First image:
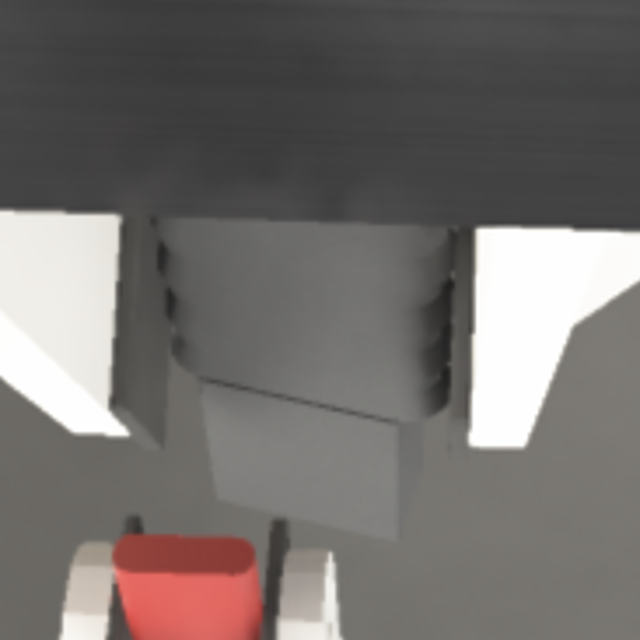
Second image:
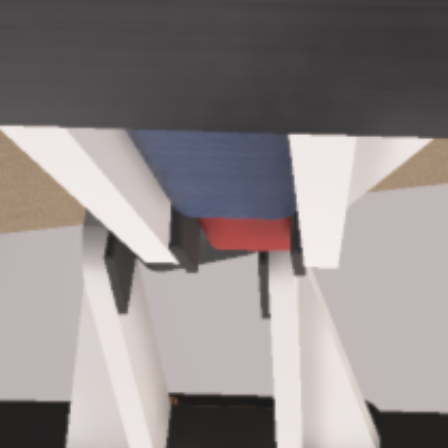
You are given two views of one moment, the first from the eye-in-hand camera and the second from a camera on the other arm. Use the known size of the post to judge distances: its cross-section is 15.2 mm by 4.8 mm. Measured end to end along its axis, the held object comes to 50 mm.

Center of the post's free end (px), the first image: x=183, y=554
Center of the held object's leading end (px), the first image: x=320, y=483
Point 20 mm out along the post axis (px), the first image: x=162, y=445
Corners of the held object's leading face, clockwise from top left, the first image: x=244, y=425, x=424, y=467, x=399, y=544, x=214, y=500
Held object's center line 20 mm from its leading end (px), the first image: x=312, y=369
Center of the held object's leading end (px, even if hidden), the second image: x=174, y=189
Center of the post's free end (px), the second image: x=252, y=236
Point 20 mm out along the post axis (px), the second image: x=259, y=257
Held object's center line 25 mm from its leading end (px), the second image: x=191, y=220
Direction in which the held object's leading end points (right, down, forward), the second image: [0.01, -0.15, -0.99]
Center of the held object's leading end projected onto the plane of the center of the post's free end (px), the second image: x=172, y=186
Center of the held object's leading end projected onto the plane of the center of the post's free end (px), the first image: x=321, y=494
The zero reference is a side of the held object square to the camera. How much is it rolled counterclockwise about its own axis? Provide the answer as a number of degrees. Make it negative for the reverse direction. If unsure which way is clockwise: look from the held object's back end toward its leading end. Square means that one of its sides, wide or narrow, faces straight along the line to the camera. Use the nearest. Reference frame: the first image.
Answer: -20
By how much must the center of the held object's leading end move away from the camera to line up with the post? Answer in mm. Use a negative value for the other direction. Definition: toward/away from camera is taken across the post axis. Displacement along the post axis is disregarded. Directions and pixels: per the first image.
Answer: -5
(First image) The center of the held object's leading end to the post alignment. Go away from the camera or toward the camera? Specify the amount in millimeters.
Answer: Toward, 5 mm
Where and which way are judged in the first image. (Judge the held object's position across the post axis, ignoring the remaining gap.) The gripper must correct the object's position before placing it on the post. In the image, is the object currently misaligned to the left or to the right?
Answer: To the right
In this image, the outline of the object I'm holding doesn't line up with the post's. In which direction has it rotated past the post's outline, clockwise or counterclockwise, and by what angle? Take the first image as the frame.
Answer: Clockwise, 13°.
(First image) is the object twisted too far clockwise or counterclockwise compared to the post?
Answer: clockwise
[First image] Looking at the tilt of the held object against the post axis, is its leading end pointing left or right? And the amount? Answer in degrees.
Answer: 0°
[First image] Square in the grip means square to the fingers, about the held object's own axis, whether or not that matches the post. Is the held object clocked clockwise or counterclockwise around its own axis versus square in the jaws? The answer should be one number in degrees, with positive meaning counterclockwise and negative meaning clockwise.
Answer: -13
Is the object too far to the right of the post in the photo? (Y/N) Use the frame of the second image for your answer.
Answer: N
